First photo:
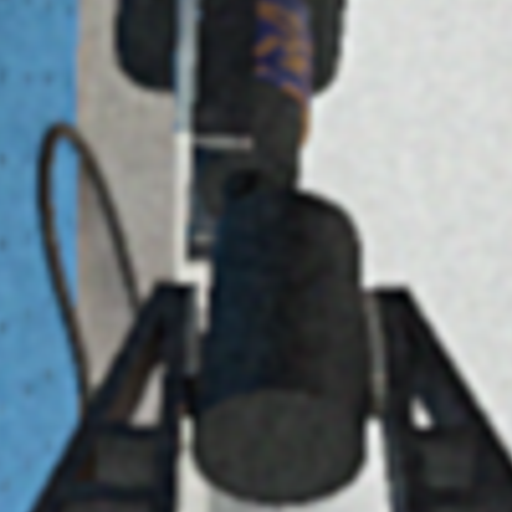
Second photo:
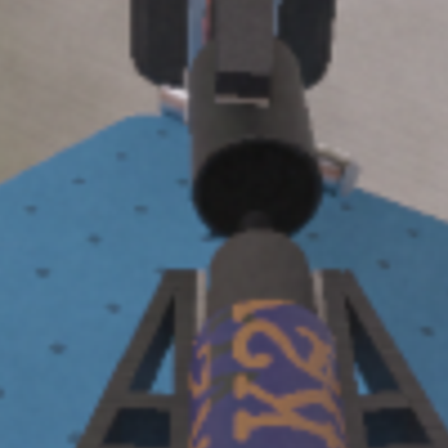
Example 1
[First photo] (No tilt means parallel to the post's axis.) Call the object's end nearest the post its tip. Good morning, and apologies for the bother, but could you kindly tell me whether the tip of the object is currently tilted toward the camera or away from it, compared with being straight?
Toward
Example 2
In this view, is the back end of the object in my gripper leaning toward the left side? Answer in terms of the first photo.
Yes
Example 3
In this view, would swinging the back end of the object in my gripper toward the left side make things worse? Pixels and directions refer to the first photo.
Yes
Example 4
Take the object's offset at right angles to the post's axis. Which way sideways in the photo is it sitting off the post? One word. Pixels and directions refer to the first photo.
right
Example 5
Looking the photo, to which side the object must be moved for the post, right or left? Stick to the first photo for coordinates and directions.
Left
